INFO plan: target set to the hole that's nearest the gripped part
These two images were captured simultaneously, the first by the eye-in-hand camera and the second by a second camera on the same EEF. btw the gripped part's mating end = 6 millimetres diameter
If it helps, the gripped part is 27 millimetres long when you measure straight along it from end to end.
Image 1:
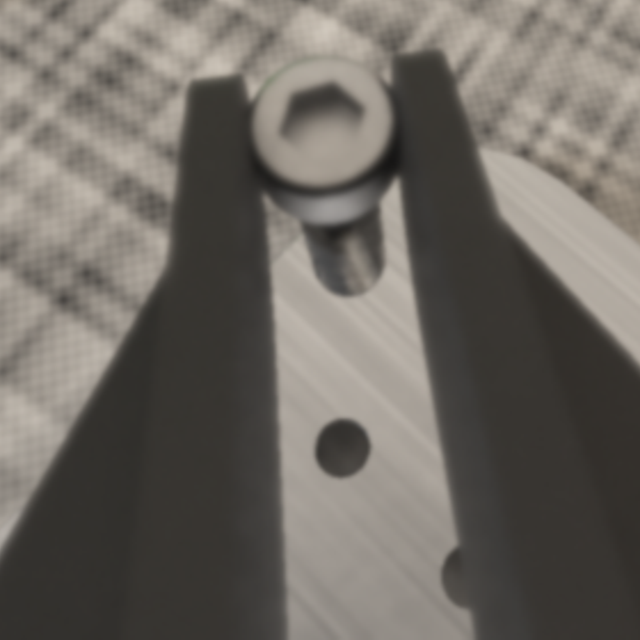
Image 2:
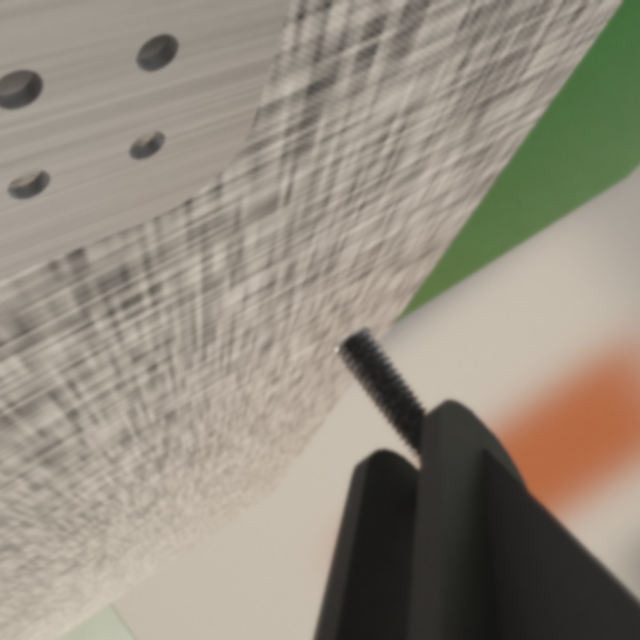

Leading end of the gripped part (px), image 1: x=349, y=262
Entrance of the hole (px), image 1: x=342, y=447
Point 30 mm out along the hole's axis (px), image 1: x=329, y=371
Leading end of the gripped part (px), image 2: x=350, y=338
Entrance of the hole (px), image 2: x=157, y=53
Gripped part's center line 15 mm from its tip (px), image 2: x=414, y=425
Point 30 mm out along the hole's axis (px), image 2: x=288, y=236
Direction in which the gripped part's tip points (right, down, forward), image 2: [-0.59, -0.81, 0.07]
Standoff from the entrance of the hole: 44.9 mm
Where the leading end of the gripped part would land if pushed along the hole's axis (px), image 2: x=164, y=76
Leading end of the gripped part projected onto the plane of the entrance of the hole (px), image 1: x=362, y=405
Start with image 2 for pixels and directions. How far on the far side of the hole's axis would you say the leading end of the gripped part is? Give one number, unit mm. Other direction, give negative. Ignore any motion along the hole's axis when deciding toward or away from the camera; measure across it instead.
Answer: 4.8
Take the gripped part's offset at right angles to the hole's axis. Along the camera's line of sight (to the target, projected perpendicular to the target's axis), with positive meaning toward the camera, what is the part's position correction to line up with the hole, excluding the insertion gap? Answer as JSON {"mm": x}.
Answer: {"mm": 4.8}
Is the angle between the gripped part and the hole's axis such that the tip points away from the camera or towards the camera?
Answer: Away
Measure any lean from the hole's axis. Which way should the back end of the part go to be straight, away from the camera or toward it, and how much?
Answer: Away from the camera, 3 degrees.
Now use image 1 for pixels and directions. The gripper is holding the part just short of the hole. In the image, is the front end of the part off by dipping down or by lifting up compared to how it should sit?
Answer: up
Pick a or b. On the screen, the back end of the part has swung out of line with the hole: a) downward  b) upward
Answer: a
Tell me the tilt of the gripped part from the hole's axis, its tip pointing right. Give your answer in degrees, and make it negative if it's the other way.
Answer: 1
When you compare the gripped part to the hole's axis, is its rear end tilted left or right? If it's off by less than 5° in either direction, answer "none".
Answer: none
